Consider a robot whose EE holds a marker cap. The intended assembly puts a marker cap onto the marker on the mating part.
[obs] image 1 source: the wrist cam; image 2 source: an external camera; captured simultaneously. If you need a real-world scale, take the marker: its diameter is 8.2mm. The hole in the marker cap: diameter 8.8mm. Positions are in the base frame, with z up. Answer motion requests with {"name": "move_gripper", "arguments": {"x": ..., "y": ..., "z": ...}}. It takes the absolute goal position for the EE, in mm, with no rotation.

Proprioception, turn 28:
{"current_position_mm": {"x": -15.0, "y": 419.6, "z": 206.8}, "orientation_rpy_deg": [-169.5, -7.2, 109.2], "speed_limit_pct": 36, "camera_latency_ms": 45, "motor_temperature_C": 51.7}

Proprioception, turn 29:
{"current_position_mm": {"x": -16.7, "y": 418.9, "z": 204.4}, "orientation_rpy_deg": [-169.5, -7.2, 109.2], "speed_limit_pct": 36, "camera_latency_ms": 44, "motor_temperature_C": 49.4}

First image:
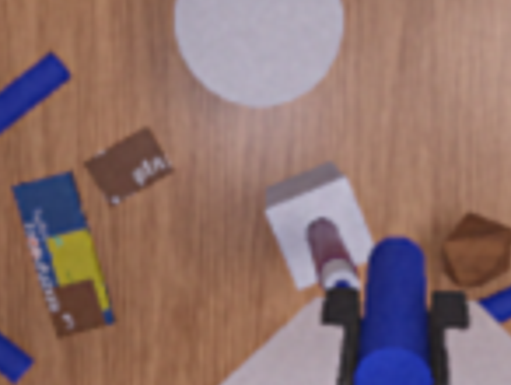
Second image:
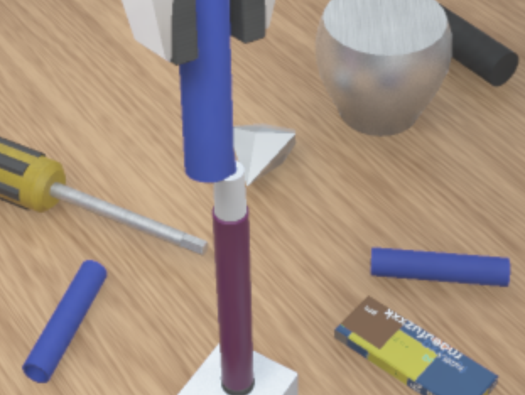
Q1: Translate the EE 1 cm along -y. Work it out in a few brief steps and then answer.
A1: Now at {"x": -16.7, "y": 418.9, "z": 204.4}
Move by {"x": 0.0, "y": -10.0, "z": 0.0}
x: -16.7 + 0.0 = -16.7
y: 418.9 - 10.0 = 408.9
z: 204.4 + 0.0 = 204.4
Final answer: {"name": "move_gripper", "arguments": {"x": -16.7, "y": 408.9, "z": 204.4}}

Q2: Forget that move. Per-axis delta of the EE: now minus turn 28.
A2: {"x": -1.7, "y": -0.7, "z": -2.4}

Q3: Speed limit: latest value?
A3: 36%

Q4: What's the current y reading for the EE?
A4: 418.9 mm

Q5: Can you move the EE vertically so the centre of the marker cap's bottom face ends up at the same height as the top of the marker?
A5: {"name": "move_gripper", "arguments": {"x": -16.7, "y": 418.9, "z": 202.5}}
